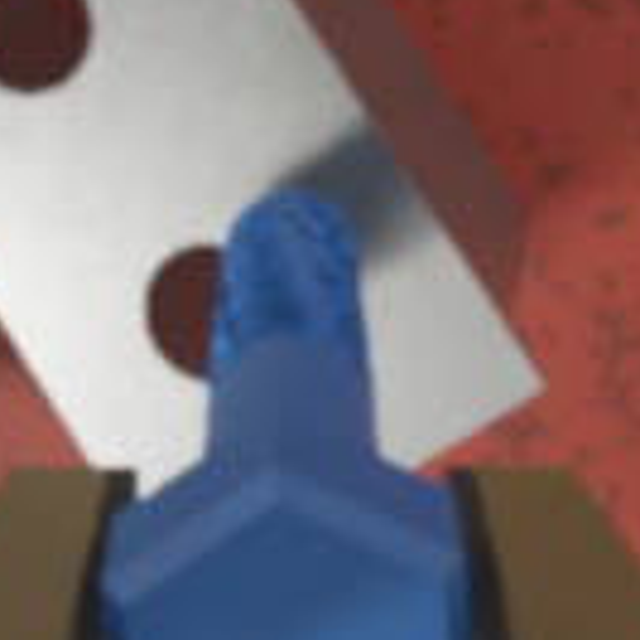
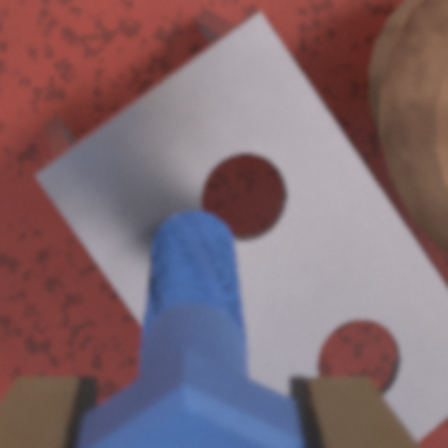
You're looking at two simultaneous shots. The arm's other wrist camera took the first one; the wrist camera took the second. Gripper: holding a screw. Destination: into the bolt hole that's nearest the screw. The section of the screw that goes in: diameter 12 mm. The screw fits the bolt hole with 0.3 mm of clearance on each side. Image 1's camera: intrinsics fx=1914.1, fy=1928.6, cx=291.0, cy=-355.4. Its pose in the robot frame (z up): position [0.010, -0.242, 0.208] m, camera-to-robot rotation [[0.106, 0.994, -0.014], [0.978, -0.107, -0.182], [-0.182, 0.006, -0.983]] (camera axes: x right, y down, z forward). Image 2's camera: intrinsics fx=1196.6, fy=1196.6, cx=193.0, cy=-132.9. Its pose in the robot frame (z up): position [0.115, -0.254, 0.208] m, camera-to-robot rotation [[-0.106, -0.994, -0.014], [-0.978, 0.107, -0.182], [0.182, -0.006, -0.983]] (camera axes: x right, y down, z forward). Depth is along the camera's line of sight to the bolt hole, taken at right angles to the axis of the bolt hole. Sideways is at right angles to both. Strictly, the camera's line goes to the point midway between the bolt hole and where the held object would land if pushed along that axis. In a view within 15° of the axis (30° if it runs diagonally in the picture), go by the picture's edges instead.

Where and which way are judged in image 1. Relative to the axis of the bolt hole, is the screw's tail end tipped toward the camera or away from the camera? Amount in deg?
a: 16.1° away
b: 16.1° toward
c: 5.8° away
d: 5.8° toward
d

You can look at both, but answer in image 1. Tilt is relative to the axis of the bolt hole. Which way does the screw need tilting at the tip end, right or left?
Right

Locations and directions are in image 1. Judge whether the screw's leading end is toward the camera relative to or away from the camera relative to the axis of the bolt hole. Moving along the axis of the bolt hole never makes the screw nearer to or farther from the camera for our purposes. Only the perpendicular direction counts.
Toward

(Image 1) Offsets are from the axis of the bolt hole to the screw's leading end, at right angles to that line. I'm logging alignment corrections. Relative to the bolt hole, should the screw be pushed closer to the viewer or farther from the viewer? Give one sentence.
It should be pushed farther from the viewer.

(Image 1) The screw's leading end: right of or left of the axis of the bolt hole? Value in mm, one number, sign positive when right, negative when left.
3.4

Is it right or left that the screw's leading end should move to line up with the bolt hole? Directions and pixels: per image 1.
Left
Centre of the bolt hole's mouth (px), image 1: [209, 313]
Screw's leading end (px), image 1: [291, 255]
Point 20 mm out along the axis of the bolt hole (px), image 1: [152, 402]
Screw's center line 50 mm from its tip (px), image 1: [291, 518]
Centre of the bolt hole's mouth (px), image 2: [244, 197]
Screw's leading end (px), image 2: [193, 251]
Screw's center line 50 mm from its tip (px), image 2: [193, 416]
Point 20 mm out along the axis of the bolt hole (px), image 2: [280, 239]
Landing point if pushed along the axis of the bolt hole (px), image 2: [190, 245]
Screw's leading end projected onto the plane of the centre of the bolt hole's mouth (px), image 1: [296, 245]
